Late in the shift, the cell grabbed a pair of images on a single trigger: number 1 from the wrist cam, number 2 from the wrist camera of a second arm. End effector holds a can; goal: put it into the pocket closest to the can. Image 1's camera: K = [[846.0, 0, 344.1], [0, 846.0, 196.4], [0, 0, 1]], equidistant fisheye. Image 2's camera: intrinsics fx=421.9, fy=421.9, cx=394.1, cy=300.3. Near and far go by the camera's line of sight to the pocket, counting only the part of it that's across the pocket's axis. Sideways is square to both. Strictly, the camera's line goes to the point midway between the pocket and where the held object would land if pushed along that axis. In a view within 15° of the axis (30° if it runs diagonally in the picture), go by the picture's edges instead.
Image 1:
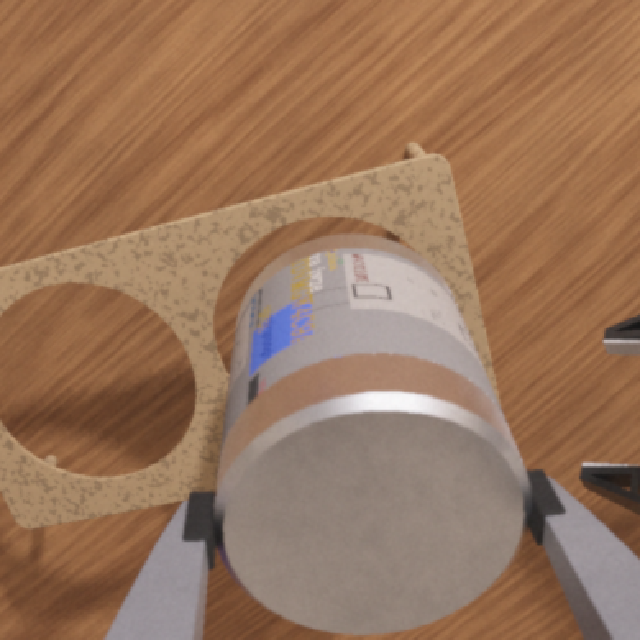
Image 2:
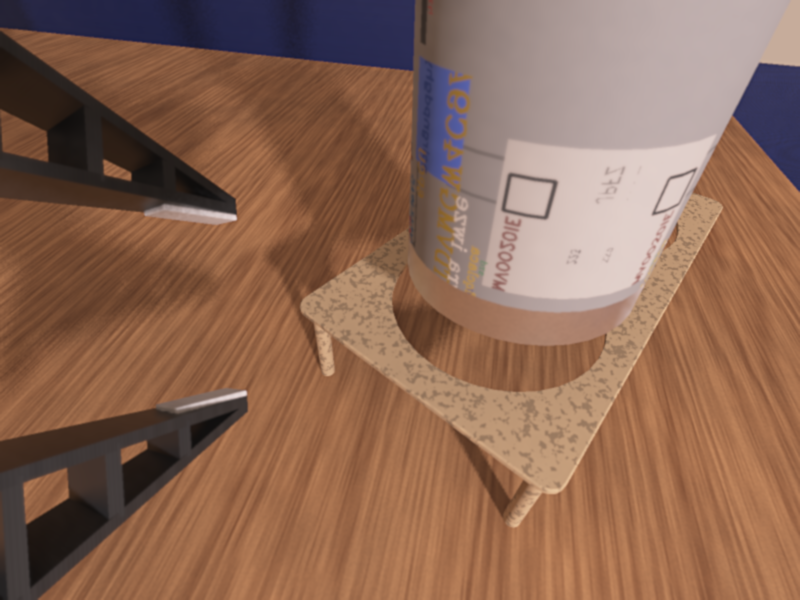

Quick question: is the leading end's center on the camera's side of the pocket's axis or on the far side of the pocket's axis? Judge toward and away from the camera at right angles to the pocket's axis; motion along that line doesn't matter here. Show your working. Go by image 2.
Image 2: leading end at [515, 270], pocket at [496, 301]
Image 1: leading end at [347, 335], pocket at [329, 327]
Let g be the gap along the axis, d the offset away from image 2's camera, and s the offset to the right in image 2
s ≈ 2.7 mm
In image 2 it looks 9.6 mm out along the axis: 0.73 g + 0.68 d - 0.01 s = 9.6
In image 1 it looks 4.5 mm across the axis (right is positive): -0.89 d - 0.45 s = 4.5
Solving: g = 19.2 mm, d = -6.4 mm
Final answer: camera's side
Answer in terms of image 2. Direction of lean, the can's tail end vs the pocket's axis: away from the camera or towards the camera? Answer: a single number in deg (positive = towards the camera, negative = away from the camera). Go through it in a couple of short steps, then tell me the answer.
Leading end at [515, 270]
50 mm back along its center line: [565, 66]
If it were straight, that would be at [576, 70]
The difference has a component of 3.5 px away from the camera
At about 1.54 px/mm, that's 3.5 / 1.54 = 2.3 mm
Its tail end leans asin(2.3 / 50) = 3° that way, so its leading end points towards the camera
Final answer: -3
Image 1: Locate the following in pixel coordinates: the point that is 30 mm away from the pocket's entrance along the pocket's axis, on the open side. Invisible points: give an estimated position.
[336, 374]
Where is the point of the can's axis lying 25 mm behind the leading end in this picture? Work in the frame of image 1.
[354, 383]
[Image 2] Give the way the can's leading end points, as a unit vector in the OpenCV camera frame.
[0.00, 0.75, 0.66]
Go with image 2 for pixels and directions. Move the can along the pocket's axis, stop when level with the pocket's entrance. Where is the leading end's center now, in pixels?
[501, 317]
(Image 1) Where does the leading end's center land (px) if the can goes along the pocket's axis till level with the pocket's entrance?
[342, 308]
